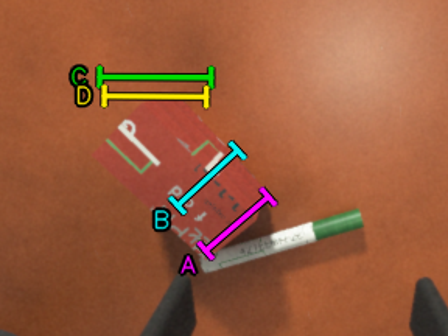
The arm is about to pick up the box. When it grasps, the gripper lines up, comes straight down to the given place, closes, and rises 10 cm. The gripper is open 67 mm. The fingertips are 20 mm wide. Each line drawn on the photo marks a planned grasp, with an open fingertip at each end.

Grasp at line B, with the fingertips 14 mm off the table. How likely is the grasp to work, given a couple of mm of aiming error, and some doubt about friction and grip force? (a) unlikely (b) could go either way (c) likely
c
